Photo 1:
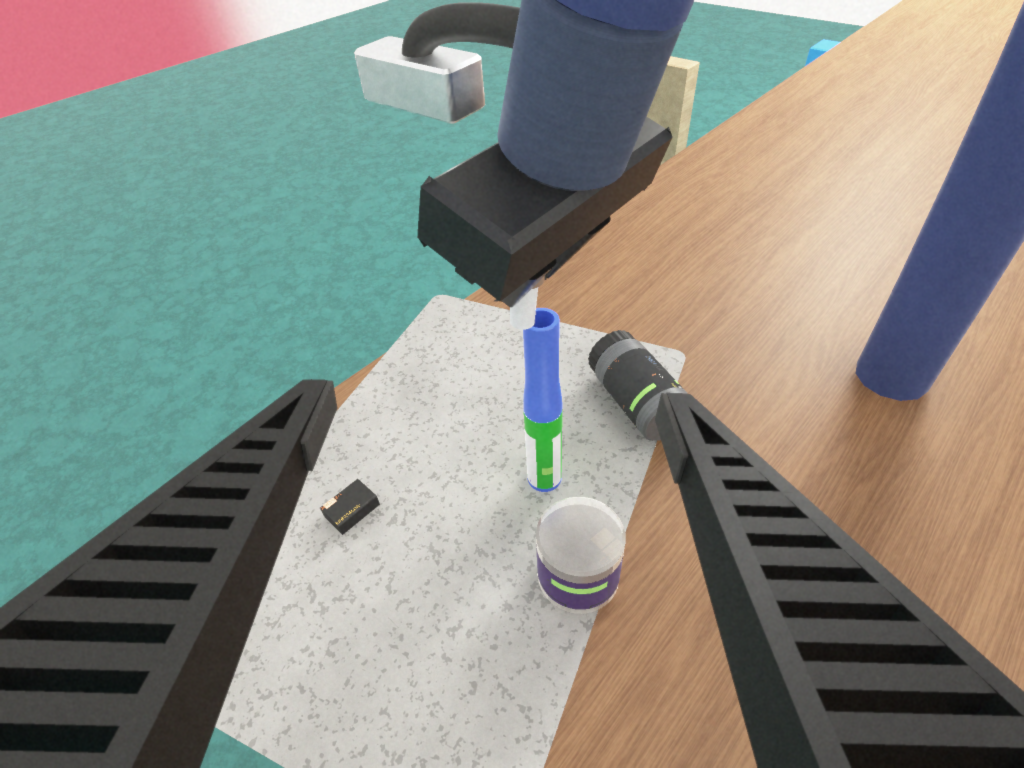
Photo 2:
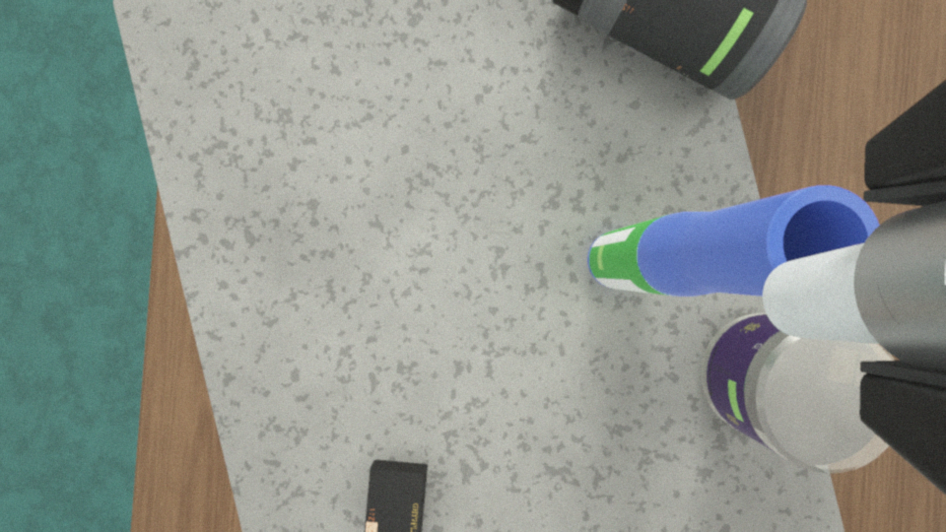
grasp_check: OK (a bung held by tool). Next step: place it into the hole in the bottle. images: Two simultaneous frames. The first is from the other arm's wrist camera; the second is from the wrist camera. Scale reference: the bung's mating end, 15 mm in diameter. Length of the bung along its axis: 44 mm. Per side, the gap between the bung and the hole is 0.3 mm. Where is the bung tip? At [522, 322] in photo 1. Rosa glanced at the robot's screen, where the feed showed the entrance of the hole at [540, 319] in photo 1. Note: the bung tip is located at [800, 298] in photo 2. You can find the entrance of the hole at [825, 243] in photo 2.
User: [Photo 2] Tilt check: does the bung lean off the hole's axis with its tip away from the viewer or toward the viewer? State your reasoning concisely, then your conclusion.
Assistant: Tip at [800, 298]
20 mm back along its center line: [883, 292]
If it were straight, that would be at [879, 305]
The difference has a component of 5.2 px away from the viewer
At about 6.95 px/mm, that's 5.2 / 6.95 = 0.7 mm
Its back end leans asin(0.7 / 20) = 2° that way, so its tip points toward the viewer
Final answer: Toward
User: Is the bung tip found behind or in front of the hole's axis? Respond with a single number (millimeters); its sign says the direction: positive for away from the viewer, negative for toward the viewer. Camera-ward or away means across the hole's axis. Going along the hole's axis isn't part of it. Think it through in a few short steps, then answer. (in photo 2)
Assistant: Photo 2: tip at [800, 298], hole at [825, 243]
Photo 1: tip at [522, 322], hole at [540, 319]
Let g be the gap along the axis, d the offset away from photo 2's camera, and s the offset downward in photo 2
s ≈ 10.0 mm
In photo 2 it looks -4.5 mm out along the axis: 0.52 g + 0.85 d - 0.07 s = -4.5
In photo 1 it looks -1.4 mm out along the axis: 0.77 g - 0.38 d - 0.51 s = -1.4
Solving: g = 2.0 mm, d = -5.7 mm
Final answer: -5.7
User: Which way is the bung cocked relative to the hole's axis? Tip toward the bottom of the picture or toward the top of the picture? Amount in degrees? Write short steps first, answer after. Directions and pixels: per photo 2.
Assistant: Tip at [800, 298]
20 mm back along its center line: [883, 292]
If it were straight, that would be at [879, 305]
The difference has a component of 13.1 px toward the top of the picture
At about 6.95 px/mm, that's 13.1 / 6.95 = 1.9 mm
Its back end leans asin(1.9 / 20) = 5° that way, so its tip points toward the bottom of the picture
Final answer: 5 degrees down
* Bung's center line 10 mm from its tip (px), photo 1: [522, 307]
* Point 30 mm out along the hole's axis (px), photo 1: [539, 275]
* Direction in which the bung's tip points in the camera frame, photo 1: [-0.03, 0.74, 0.68]
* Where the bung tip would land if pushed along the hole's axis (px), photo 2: [794, 298]
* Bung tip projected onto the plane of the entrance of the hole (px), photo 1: [522, 324]
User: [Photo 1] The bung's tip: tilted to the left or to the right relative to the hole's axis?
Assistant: Left
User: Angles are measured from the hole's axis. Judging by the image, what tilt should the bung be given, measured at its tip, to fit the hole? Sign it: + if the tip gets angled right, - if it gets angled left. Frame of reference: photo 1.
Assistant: 5°
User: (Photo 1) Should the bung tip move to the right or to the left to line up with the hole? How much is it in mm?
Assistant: 10.6 mm right
